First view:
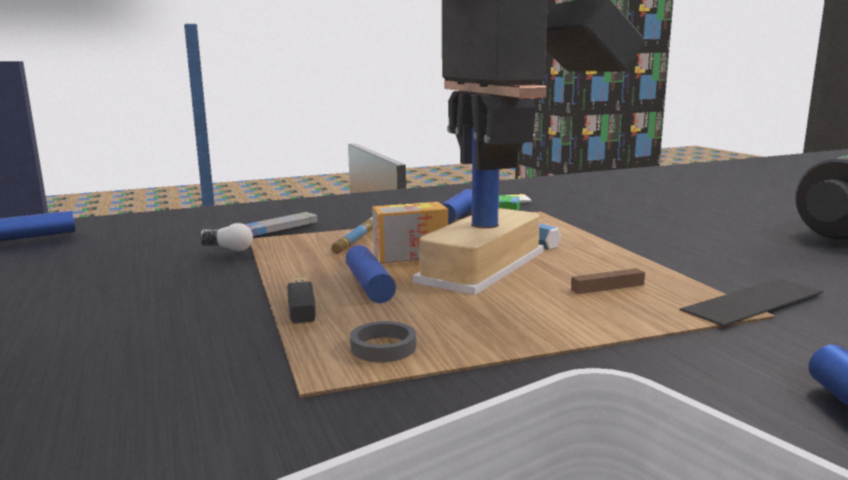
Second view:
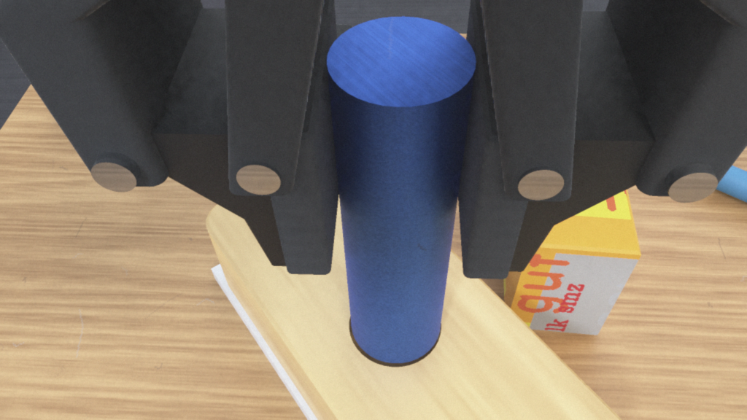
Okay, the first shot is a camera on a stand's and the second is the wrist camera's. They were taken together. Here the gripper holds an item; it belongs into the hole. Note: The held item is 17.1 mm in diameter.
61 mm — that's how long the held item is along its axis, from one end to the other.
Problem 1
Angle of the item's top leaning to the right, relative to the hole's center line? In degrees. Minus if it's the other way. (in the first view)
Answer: 0.0
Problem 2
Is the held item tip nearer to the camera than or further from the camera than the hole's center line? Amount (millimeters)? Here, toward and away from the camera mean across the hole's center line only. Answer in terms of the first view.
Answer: Further, 0.2 mm
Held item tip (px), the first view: (484, 223)
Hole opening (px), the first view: (484, 225)
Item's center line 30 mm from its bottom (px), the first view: (485, 177)
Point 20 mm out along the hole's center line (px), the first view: (485, 194)
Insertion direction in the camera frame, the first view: [0.01, 0.96, 0.27]
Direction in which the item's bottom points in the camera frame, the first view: [0.01, 0.96, 0.27]
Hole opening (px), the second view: (395, 323)
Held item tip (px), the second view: (395, 321)
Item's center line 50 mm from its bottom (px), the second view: (399, 128)
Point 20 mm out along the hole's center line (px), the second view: (395, 264)
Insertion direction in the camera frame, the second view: [0.02, 0.65, 0.76]
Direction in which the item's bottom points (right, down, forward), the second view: [0.01, 0.64, 0.76]
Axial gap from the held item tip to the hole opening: 1.0 mm
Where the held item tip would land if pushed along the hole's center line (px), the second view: (395, 324)
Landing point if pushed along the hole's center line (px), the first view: (484, 225)
